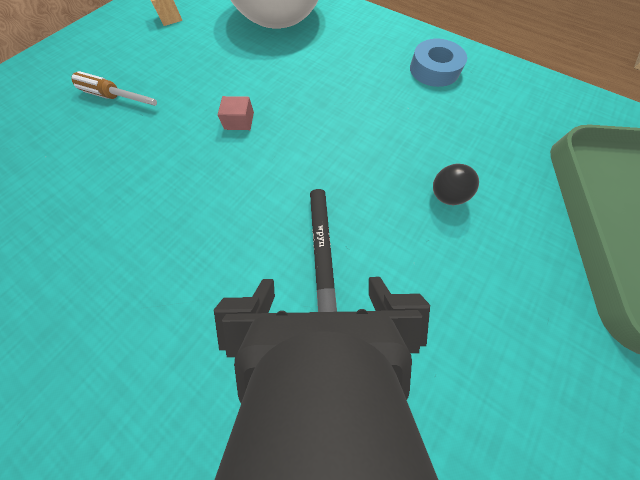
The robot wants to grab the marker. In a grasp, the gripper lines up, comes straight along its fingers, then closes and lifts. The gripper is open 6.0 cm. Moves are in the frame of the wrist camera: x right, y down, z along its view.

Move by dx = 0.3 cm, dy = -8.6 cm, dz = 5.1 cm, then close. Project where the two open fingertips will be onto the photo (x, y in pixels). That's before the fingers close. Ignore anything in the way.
(289, 175) and (360, 173)

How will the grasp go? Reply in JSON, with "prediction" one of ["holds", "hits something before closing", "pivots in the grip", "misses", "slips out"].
{"prediction": "misses"}

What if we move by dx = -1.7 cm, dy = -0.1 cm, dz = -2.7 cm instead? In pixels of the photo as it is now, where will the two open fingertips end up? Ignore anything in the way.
(234, 294) and (346, 292)
